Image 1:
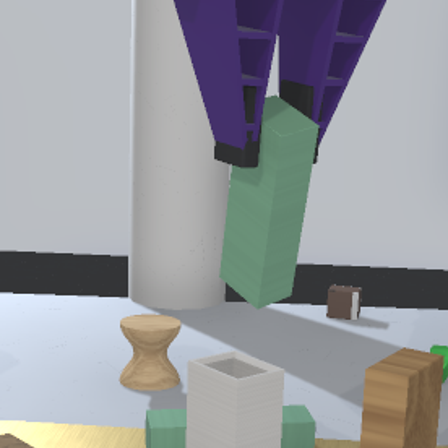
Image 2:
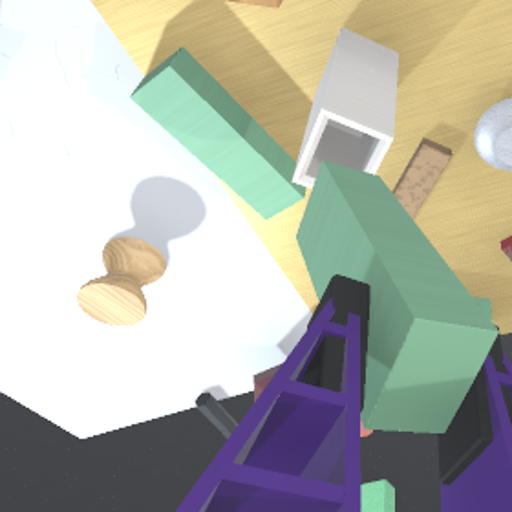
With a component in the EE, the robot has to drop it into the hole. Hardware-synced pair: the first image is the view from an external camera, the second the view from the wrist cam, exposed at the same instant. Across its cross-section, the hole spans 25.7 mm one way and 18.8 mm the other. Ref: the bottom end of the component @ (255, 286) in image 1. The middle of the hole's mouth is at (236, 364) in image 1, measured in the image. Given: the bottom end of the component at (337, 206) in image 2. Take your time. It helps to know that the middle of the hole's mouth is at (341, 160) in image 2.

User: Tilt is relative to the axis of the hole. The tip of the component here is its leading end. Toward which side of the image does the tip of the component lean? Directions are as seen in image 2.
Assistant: Left

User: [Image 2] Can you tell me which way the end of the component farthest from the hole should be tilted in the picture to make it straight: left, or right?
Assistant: Left

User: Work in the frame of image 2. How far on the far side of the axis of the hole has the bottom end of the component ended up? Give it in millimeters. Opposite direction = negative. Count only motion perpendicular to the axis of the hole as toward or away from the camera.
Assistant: -9.2

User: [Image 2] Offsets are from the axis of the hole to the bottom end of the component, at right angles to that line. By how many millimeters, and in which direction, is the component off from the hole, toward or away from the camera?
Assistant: 9.2 mm toward the camera

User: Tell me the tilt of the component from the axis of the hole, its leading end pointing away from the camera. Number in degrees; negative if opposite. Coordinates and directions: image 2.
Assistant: 18

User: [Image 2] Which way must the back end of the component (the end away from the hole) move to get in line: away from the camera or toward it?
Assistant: Away from the camera
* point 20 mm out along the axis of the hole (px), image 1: (237, 319)
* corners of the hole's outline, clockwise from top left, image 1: (199, 360), (233, 353), (272, 368), (238, 376)
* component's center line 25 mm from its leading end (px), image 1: (261, 237)
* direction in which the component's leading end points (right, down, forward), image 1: [-0.19, 0.76, 0.63]
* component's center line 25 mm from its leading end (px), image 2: (358, 244)
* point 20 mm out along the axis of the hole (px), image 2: (334, 195)
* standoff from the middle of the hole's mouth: 36.4 mm
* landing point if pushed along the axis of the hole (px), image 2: (348, 139)
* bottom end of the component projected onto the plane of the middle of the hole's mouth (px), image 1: (251, 370)

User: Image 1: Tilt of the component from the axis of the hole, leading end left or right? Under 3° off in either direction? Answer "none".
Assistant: left

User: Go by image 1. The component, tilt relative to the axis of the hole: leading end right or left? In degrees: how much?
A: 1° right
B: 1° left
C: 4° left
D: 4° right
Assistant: C
